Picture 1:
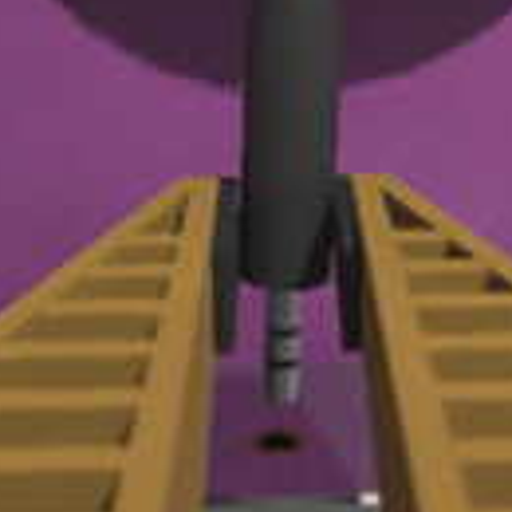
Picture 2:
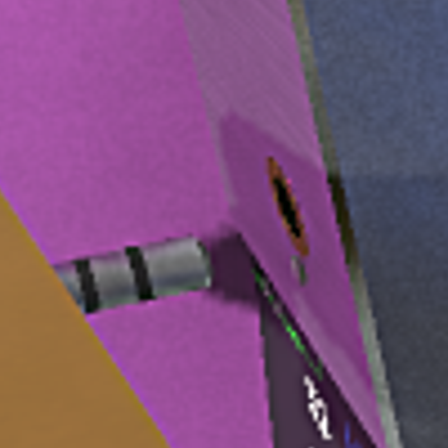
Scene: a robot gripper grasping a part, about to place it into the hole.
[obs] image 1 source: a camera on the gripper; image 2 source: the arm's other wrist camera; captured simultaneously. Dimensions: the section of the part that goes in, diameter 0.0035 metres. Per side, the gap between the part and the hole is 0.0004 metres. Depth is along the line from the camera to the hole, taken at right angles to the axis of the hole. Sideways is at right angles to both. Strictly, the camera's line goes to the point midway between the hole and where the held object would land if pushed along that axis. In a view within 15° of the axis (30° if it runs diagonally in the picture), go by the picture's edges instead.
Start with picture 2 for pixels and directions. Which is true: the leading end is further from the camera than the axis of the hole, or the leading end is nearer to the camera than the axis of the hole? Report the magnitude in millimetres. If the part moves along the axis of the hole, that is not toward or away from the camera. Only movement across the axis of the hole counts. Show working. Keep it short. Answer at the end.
Picture 2: leading end at (206, 259), hole at (287, 206)
Picture 1: leading end at (279, 400), hole at (278, 442)
Let g be the gap along the axis, d the offset away from picture 2's camera, and s the offset downward in picture 2
s ≈ 1.9 mm
In picture 2 it looks 6.1 mm out along the axis: 0.98 g + 0.2 d = 6.1
In picture 1 it looks 0.2 mm across the axis (right is positive): -0.53 d - 0.85 s = 0.2
Solving: g = 6.9 mm, d = -3.4 mm
Final answer: Nearer, 3.4 mm
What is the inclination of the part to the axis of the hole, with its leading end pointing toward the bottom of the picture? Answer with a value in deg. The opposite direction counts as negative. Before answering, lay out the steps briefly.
Leading end at (206, 259)
10 mm back along its center line: (59, 291)
If it were straight, that would be at (60, 298)
The difference has a component of 7.2 px toward the top of the picture
At about 16.23 px/mm, that's 7.2 / 16.23 = 0.4 mm
Its tail end leans asin(0.4 / 10) = 2° that way, so its leading end points toward the bottom of the picture
Final answer: 2
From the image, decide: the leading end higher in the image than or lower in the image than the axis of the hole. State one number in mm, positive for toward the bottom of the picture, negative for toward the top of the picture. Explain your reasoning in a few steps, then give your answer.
Leading end at (206, 259), hole at (287, 206)
Gap along the axis ≈ 6.9 mm
Pushed straight in, it lands at (307, 232)
Its miss has a component of 30.0 px toward the bottom of the picture
Scale that way ≈ 15.96 px/mm
Offset = 30.0 / 15.96 = 1.9 mm
Final answer: 1.9
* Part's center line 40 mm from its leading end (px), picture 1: (294, 26)
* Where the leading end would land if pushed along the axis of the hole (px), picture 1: (280, 460)
